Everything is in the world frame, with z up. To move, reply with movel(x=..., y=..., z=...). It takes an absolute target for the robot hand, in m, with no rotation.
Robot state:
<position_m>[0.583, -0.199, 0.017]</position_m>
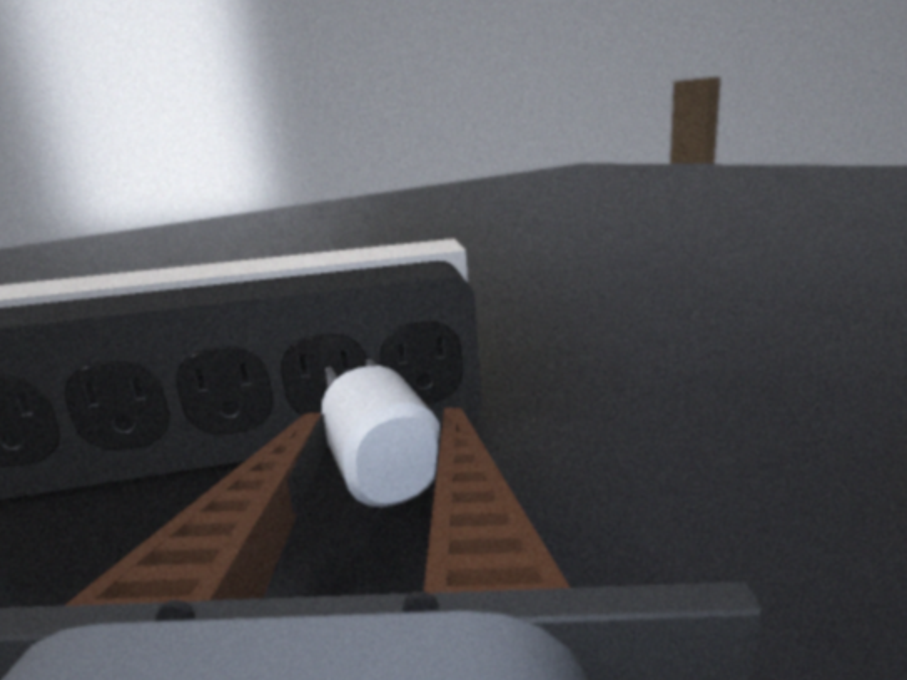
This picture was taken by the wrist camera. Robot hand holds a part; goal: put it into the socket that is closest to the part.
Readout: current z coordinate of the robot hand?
0.017
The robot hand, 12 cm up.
movel(x=0.583, y=-0.199, z=0.137)
